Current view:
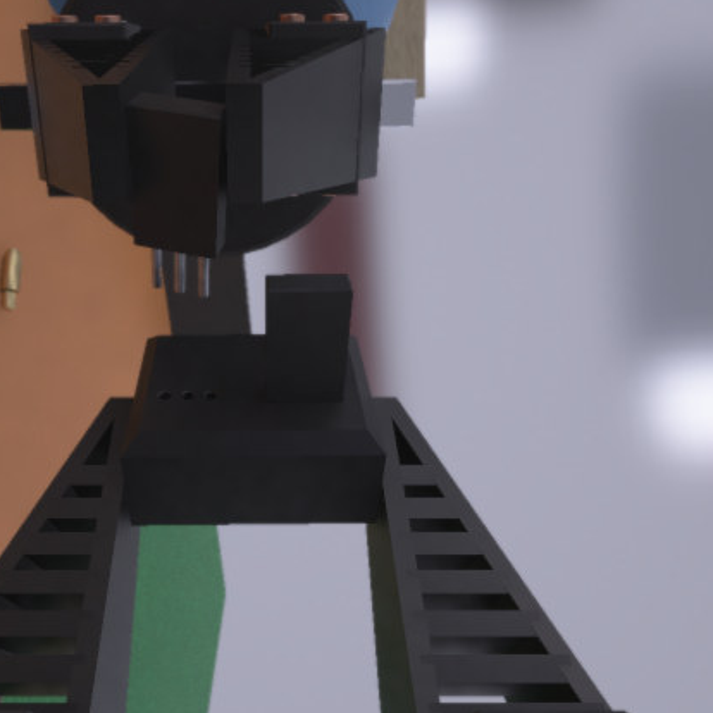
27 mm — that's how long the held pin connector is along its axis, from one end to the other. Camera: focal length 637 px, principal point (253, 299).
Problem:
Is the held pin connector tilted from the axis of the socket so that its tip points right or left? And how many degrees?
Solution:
Left, 3 degrees
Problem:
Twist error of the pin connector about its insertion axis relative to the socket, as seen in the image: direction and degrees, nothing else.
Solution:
clockwise 13°
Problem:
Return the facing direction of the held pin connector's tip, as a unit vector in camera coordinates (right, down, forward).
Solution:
[-0.06, 0.80, 0.60]
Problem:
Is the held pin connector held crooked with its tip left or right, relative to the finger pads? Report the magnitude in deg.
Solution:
Left, 4 degrees
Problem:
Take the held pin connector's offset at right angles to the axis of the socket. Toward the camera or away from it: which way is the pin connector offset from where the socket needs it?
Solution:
Away
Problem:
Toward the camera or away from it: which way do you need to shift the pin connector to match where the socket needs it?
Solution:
Toward
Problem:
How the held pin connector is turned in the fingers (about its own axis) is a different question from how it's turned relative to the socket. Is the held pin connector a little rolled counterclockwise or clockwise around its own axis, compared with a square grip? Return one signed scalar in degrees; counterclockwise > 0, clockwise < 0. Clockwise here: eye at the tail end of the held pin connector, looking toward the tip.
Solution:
-13
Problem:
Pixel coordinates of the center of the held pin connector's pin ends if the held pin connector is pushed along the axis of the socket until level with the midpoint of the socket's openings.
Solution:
(186, 376)
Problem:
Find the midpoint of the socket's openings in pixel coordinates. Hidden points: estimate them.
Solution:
(187, 395)
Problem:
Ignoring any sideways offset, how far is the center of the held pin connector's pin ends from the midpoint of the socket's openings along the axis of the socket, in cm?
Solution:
1.59 cm
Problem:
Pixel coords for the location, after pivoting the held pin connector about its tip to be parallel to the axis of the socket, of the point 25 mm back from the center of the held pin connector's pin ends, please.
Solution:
(166, 116)
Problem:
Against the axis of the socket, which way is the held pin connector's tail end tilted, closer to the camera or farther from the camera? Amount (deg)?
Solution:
Closer, 6 degrees
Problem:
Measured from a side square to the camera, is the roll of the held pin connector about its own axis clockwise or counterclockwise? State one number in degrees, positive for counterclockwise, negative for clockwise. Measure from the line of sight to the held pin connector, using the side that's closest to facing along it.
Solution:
-18
